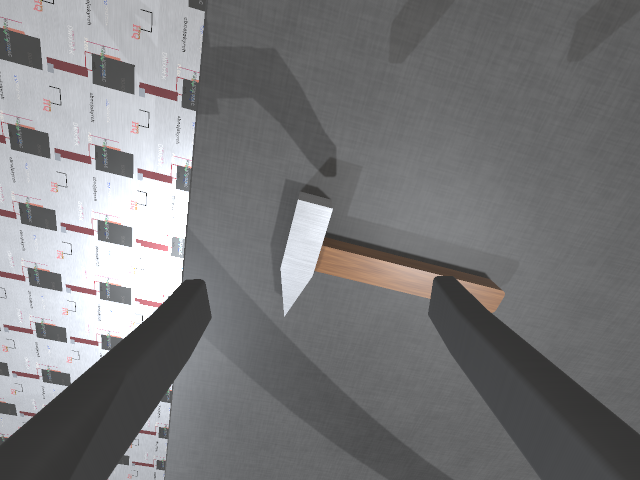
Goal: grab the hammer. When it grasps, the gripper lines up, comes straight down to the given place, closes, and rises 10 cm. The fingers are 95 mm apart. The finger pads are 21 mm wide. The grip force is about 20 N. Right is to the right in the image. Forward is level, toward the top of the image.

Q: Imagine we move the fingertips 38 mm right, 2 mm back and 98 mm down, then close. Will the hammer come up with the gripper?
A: No

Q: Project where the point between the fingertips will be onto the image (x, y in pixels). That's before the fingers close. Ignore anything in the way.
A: (370, 226)

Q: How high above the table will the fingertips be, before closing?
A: 11 mm

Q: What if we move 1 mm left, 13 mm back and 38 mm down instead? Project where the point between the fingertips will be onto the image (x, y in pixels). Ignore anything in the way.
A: (317, 280)

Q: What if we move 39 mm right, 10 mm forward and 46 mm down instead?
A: (387, 237)

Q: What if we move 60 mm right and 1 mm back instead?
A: (458, 299)

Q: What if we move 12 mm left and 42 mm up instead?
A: (280, 379)
